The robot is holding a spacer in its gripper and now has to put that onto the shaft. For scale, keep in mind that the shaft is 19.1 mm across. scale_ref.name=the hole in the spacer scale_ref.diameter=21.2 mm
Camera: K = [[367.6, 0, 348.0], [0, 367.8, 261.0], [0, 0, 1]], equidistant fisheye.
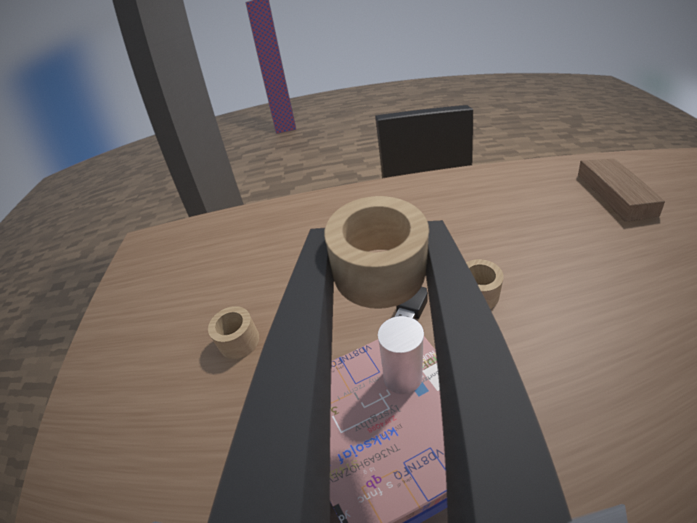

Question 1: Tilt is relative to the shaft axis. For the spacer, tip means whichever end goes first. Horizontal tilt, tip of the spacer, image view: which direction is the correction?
Right
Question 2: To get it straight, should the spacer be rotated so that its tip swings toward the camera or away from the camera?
Toward the camera
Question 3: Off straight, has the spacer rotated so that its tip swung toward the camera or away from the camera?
Away from the camera
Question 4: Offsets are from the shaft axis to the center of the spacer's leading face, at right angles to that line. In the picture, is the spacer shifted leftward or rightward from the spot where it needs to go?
It's shifted leftward.
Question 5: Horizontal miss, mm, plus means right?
-6 mm
